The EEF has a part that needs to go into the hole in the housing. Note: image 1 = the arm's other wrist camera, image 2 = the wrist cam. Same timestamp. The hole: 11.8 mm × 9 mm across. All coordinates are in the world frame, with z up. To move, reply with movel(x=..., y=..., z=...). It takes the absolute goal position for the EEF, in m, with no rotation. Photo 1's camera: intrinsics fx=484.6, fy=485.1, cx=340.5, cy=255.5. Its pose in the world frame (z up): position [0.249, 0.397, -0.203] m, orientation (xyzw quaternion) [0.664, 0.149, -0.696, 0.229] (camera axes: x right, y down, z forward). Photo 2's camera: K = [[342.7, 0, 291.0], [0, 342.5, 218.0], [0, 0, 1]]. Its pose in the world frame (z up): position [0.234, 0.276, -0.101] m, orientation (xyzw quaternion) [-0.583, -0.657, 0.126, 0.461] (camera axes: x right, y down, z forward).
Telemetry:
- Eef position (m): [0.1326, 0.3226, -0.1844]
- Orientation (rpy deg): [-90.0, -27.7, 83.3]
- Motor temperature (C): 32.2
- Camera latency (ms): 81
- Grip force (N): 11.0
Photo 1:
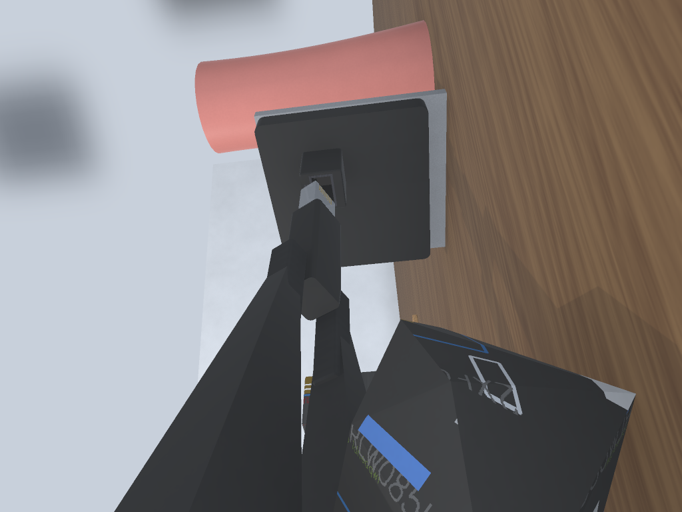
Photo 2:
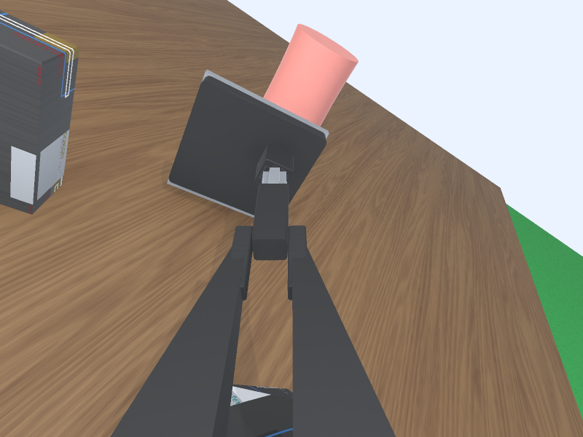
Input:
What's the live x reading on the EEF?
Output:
0.1326

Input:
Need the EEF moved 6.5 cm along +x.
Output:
movel(x=0.1976, y=0.3226, z=-0.1844)

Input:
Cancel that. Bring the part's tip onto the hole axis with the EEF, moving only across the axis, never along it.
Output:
movel(x=0.1326, y=0.3227, z=-0.1862)
